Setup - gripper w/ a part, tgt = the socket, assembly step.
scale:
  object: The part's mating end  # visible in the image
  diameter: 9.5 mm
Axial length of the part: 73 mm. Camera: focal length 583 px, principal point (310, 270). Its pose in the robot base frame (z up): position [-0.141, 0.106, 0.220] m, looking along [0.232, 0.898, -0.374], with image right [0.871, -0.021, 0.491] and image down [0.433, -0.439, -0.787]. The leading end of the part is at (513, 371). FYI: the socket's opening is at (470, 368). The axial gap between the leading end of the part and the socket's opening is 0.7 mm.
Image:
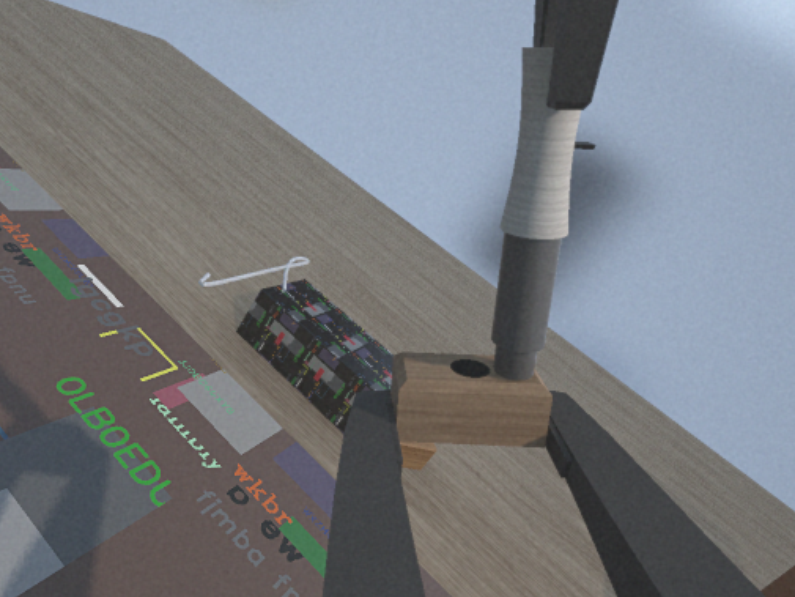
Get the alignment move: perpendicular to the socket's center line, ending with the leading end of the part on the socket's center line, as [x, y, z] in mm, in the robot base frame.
[-8.3, 2.7, -5.0]
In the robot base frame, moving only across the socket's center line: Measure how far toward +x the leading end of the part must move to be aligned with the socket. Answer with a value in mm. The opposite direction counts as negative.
-8.3
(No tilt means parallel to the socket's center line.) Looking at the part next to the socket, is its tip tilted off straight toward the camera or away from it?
Its tip is tilted off away from the camera.
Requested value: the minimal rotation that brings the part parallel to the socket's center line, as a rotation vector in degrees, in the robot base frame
[-2, 0, -1]
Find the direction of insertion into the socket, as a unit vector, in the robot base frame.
[0.48, -0.13, -0.87]
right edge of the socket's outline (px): (490, 371)
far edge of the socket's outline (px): (471, 359)
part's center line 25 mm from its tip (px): (526, 274)
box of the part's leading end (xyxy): [493, 361, 532, 380]
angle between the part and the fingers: 0 degrees
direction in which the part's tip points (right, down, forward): [0.00, 0.94, 0.35]
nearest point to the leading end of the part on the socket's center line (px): (470, 365)
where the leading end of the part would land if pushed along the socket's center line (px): (512, 373)
